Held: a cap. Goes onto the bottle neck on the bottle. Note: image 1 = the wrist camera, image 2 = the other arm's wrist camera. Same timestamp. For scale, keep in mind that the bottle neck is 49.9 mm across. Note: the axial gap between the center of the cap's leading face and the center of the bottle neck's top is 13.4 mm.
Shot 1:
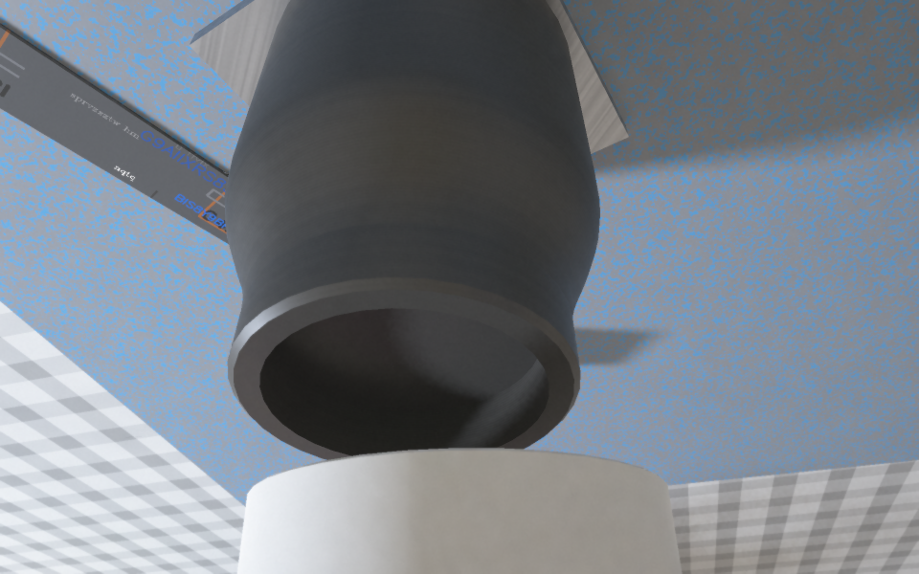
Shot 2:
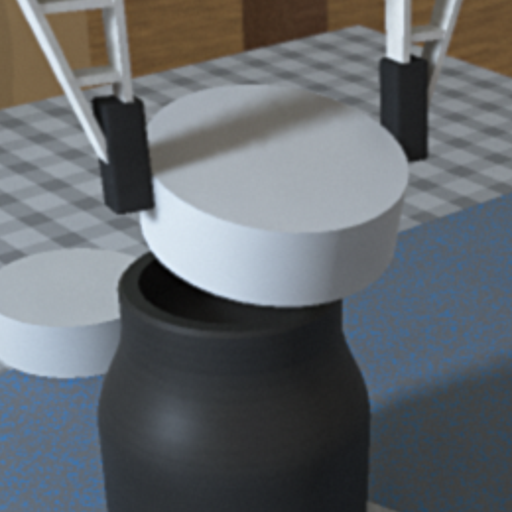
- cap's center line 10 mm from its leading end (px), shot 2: [274, 188]
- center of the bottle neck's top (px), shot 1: [406, 398]
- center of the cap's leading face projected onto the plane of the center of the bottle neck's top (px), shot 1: [458, 414]
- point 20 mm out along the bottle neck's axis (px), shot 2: [228, 195]
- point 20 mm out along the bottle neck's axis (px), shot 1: [398, 537]
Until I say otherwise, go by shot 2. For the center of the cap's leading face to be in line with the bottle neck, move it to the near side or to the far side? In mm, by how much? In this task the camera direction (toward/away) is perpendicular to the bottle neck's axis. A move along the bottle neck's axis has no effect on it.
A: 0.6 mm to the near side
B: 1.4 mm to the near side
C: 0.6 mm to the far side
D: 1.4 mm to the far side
D
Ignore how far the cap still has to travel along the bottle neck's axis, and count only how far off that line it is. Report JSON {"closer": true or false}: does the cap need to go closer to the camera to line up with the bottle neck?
{"closer": false}
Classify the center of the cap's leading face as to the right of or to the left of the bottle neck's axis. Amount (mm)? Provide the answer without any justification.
8.8 mm right
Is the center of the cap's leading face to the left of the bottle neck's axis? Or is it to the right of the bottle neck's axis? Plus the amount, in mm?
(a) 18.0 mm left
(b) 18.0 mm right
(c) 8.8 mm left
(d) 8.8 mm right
d
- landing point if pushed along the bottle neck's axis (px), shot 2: [270, 282]
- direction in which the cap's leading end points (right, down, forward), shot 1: [-0.02, -0.88, 0.47]
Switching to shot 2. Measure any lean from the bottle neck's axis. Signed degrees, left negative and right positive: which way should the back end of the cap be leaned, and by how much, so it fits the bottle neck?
-5.6°
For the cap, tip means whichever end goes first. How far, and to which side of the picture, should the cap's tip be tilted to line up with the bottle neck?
5.6° to the right
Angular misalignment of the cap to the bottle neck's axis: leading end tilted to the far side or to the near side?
far side
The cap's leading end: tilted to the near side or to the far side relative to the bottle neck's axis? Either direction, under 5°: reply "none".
far side
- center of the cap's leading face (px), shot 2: [270, 226]
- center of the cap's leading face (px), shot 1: [458, 501]
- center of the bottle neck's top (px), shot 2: [231, 279]
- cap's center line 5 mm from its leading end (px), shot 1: [459, 540]
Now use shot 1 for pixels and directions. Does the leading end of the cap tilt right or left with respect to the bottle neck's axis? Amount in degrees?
1.3° left
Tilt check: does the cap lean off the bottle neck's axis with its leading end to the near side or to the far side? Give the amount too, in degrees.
12.2° to the near side
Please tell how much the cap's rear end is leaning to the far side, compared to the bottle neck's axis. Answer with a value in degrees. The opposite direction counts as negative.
12.2
